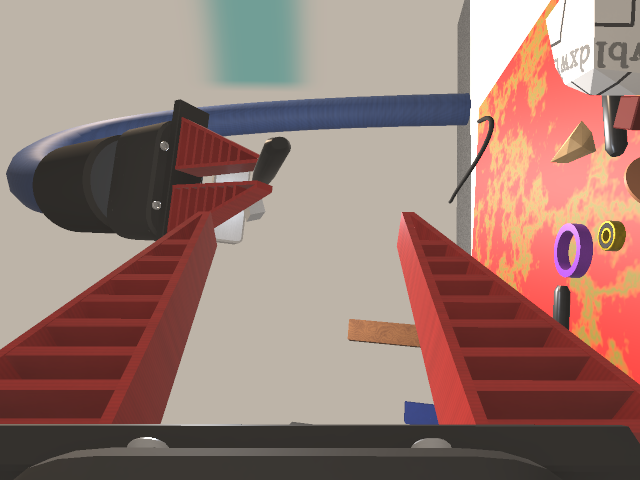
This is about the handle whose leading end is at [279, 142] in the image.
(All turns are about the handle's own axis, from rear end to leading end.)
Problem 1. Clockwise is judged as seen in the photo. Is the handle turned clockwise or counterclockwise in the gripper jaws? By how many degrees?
20° counterclockwise

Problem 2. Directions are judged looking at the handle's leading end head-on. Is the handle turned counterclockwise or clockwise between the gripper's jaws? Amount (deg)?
20° counterclockwise

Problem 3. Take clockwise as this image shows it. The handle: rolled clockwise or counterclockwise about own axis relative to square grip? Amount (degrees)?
20° counterclockwise

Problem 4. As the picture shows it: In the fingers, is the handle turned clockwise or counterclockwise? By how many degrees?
20° counterclockwise
